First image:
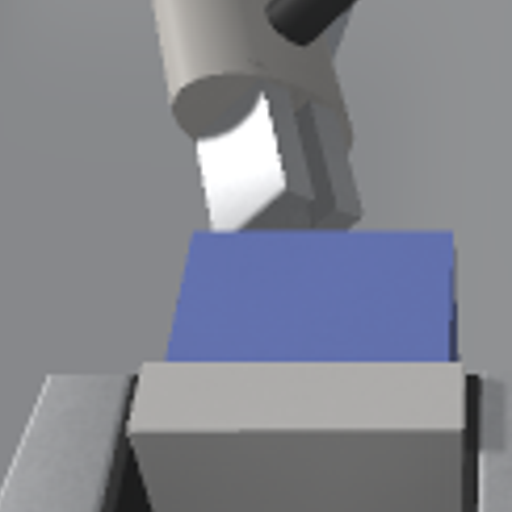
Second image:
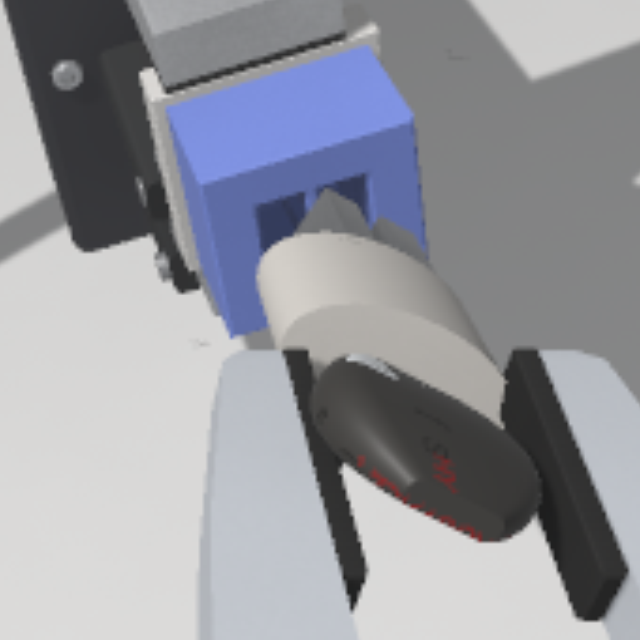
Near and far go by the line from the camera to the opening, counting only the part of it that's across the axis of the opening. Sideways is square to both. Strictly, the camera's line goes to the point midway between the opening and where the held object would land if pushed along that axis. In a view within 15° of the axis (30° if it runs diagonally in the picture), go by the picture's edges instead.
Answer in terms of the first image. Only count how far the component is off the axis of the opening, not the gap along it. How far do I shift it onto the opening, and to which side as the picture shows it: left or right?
5.5 mm to the right
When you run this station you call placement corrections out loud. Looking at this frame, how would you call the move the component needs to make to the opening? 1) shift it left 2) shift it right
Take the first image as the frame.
2
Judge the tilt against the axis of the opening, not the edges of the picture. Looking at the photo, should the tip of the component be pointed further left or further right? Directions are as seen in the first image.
It should be pointed further left.
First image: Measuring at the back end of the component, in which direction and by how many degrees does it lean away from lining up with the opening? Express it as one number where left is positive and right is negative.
+17°
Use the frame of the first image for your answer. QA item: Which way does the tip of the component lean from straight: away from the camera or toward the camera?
The tip leans 3° away from the camera.
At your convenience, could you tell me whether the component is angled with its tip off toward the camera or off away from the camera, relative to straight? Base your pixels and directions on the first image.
Away
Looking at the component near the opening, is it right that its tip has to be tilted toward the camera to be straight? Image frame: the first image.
Yes
